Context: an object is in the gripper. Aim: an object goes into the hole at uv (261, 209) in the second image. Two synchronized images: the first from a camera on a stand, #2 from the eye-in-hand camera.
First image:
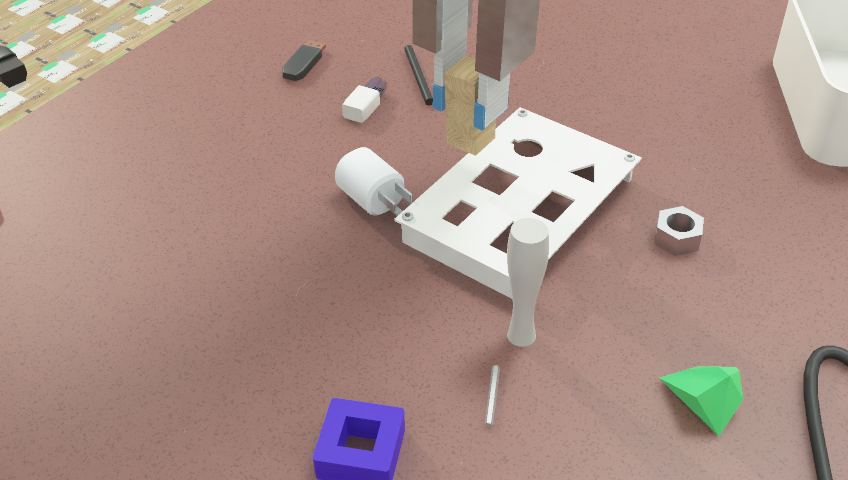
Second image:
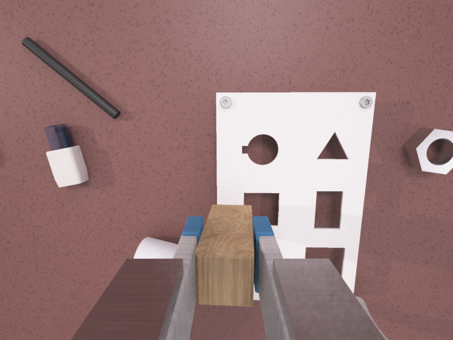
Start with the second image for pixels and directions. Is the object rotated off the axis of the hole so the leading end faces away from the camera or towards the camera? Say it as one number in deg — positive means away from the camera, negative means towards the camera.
0
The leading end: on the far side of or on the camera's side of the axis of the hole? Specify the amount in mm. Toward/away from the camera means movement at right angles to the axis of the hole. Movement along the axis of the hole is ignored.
2.2 mm to the camera's side
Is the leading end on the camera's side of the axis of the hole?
yes
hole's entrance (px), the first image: (494, 179)
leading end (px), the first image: (471, 142)
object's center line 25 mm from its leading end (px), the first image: (470, 108)
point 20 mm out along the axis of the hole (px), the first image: (496, 153)
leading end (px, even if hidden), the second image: (232, 222)
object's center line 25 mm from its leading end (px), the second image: (229, 244)
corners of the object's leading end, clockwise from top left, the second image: (214, 205), (249, 206), (248, 238), (215, 237)
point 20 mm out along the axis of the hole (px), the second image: (264, 222)
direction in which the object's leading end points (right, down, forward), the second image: [0.07, -0.21, 0.98]
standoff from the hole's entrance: 19.9 mm
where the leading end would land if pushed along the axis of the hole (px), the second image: (232, 209)
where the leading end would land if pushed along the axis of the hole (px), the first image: (470, 168)
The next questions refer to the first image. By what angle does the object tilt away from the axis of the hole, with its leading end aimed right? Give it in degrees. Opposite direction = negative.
+2
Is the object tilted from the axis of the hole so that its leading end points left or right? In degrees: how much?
2° right
